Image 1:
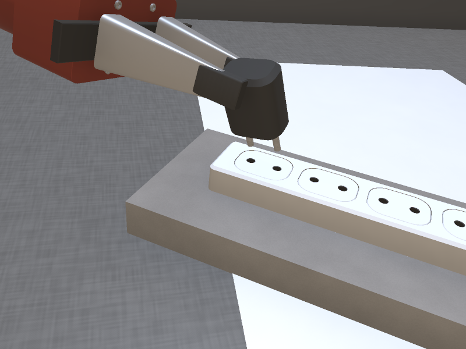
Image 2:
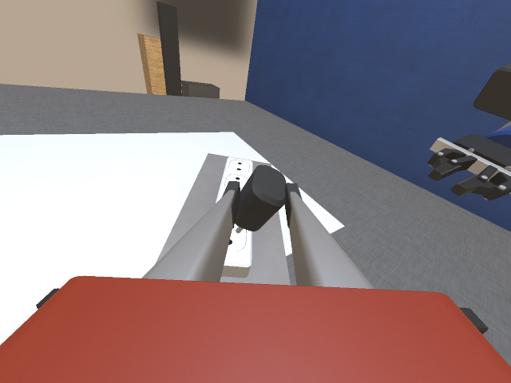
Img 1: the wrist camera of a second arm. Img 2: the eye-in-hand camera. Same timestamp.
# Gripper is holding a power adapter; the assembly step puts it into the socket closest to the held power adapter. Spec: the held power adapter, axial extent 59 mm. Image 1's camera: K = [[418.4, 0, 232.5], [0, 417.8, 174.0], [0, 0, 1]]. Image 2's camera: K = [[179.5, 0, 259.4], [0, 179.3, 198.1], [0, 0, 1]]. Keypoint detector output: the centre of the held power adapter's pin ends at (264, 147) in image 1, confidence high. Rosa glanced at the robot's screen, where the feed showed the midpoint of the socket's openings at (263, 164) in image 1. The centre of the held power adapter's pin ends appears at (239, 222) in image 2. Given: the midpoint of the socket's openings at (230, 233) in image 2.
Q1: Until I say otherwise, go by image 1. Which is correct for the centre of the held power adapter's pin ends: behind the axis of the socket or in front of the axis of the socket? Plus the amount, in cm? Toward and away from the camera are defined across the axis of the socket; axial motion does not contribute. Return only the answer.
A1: In front, 0.68 cm

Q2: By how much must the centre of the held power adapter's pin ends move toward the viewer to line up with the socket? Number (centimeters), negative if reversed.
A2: -0.68

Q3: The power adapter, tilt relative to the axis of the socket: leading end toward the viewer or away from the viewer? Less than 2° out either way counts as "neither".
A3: Away

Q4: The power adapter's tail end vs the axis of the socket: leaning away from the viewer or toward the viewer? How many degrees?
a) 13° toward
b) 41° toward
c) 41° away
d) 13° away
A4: a

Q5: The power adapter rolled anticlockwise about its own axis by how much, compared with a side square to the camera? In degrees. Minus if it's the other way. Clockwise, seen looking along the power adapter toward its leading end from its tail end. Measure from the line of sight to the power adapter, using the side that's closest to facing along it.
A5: -31

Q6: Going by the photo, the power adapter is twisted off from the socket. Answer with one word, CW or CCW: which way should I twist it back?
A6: CCW

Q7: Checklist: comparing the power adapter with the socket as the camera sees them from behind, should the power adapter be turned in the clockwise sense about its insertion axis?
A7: No

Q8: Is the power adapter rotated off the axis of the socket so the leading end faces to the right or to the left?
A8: Right
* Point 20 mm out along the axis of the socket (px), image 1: (268, 138)
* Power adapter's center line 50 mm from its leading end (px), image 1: (250, 81)
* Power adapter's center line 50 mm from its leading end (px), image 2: (266, 189)
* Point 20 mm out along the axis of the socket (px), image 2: (232, 219)
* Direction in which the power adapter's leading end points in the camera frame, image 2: [-0.46, 0.56, 0.69]
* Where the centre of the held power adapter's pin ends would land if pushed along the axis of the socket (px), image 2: (237, 234)
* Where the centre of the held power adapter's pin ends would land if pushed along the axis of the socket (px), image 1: (260, 169)
